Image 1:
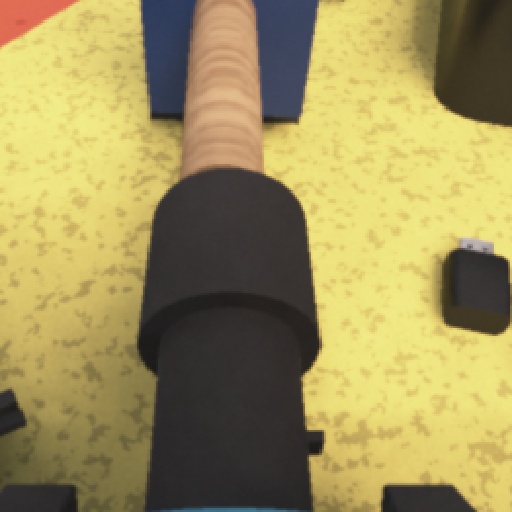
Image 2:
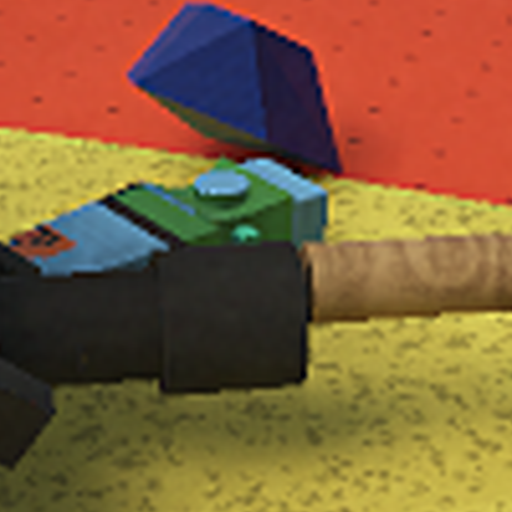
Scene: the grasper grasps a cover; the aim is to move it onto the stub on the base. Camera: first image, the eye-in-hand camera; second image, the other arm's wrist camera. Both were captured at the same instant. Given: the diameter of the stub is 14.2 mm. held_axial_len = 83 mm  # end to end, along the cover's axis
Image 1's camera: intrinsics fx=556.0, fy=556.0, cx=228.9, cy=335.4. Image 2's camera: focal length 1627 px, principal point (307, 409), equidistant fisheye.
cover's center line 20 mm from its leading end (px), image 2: (181, 321)
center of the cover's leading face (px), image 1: (229, 230)
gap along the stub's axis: 1.9 mm
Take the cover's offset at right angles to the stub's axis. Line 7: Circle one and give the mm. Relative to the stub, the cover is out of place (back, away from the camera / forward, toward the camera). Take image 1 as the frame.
Back, away from the camera, 4.8 mm
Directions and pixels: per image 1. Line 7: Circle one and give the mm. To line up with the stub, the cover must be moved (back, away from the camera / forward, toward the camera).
Forward, toward the camera, 4.8 mm
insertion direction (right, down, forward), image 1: [0.00, -0.81, 0.59]
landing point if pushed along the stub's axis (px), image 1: (229, 222)
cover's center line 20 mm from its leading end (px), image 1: (229, 327)
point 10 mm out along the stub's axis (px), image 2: (249, 288)
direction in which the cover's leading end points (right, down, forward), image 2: [0.98, -0.08, 0.17]
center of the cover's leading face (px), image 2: (295, 313)
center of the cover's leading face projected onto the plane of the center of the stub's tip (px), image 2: (306, 312)
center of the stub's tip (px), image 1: (222, 200)
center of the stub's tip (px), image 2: (305, 284)
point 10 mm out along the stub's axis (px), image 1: (221, 244)
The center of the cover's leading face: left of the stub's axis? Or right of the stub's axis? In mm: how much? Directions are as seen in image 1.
1.2 mm right
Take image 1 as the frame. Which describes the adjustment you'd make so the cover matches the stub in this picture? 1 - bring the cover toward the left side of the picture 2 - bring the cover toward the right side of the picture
1
